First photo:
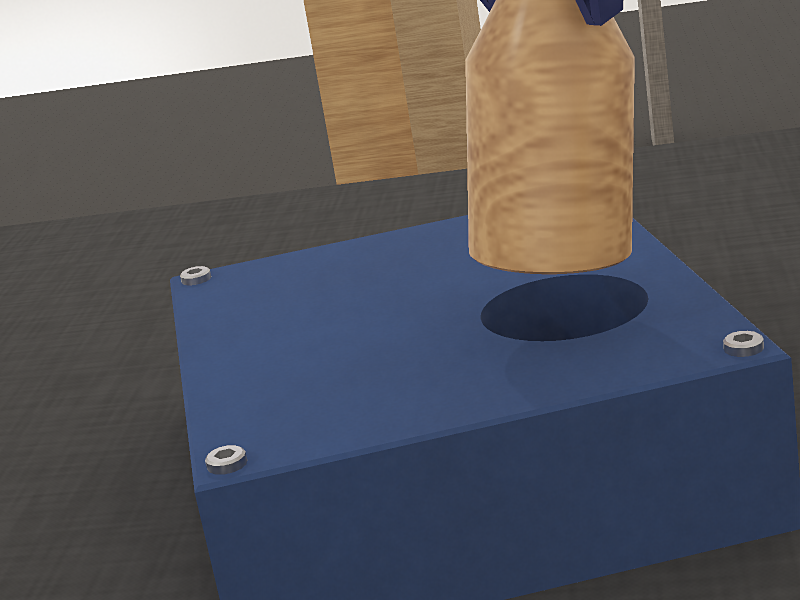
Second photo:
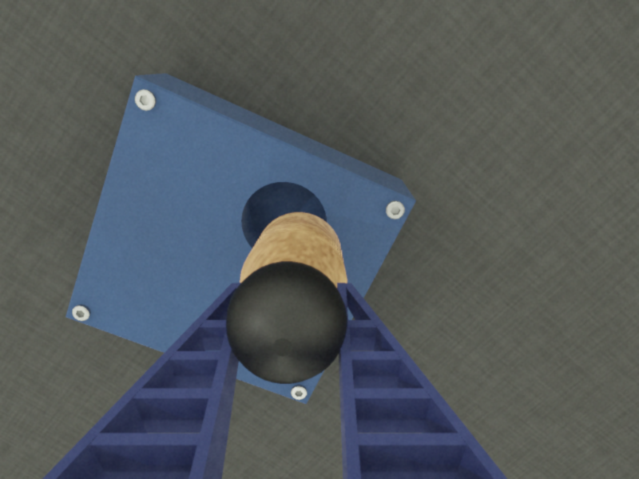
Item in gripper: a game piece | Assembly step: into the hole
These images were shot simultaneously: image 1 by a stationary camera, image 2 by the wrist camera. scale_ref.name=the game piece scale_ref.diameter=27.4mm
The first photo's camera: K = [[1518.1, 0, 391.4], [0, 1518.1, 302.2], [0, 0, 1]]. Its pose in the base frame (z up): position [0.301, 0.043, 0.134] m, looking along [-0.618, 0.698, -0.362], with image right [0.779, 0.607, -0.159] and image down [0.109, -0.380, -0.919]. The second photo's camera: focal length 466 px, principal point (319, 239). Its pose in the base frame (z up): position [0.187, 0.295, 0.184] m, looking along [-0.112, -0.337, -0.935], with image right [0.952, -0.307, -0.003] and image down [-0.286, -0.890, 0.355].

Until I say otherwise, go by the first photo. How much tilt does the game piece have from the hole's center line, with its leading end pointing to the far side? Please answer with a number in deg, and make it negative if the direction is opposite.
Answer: -5
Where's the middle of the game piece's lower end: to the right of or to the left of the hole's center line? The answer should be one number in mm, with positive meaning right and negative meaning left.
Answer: -1
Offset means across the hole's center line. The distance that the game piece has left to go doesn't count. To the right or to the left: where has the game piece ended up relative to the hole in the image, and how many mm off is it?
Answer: To the left, 1 mm
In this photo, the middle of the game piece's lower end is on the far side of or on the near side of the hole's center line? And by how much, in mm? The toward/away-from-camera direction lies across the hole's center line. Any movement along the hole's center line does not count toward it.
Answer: 8 mm to the near side
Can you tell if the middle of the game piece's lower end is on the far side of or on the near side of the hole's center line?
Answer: near side
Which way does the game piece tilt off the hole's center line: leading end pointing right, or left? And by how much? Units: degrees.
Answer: 7° left
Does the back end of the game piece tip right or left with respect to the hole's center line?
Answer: right
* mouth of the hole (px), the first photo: (563, 306)
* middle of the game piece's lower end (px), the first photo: (549, 253)
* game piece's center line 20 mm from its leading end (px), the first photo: (549, 136)
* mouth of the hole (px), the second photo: (284, 223)
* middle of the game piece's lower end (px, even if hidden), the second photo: (299, 253)
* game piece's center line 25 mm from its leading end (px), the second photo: (295, 275)
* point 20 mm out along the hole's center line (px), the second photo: (279, 244)
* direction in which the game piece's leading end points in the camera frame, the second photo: [0.00, -0.21, 0.98]
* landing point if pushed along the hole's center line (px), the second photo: (300, 239)
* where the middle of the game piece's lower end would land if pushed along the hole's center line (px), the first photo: (559, 324)
